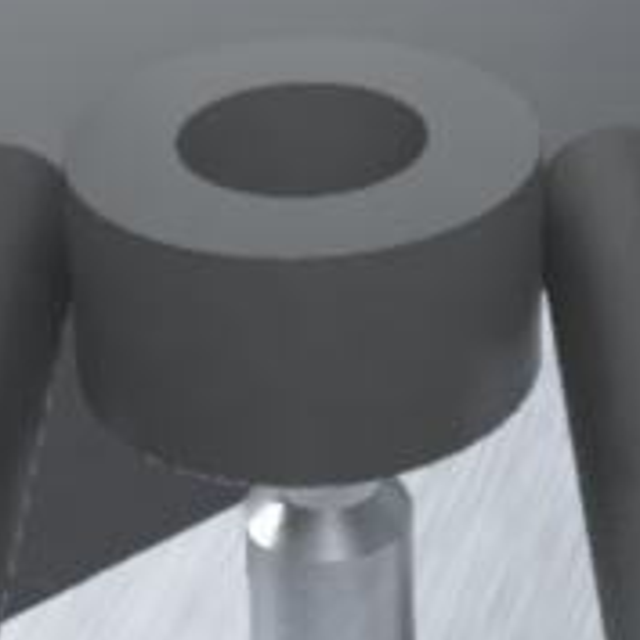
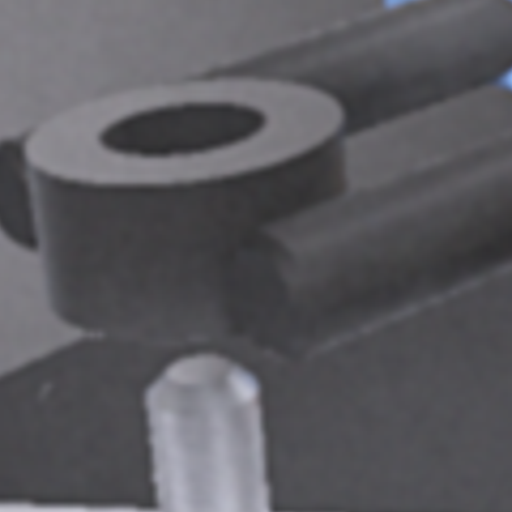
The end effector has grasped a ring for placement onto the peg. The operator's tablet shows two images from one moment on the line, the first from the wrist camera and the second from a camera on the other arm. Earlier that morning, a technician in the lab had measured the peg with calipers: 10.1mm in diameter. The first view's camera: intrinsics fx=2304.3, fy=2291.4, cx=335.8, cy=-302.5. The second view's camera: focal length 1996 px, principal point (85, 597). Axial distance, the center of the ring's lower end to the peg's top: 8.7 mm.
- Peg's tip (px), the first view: (327, 478)
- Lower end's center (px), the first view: (310, 352)
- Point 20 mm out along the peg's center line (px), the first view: (316, 175)
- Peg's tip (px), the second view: (200, 370)
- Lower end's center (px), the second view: (198, 281)
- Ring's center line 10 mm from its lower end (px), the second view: (186, 171)
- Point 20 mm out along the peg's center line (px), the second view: (179, 155)
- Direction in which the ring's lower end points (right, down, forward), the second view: [0.12, 0.86, 0.50]
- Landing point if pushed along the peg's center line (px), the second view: (206, 371)
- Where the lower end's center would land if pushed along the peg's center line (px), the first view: (314, 481)
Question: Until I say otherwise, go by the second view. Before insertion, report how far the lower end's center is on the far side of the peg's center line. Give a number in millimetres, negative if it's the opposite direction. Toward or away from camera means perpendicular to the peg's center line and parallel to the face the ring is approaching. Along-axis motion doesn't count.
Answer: -0.5
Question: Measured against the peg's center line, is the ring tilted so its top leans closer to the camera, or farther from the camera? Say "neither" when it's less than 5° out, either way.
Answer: neither
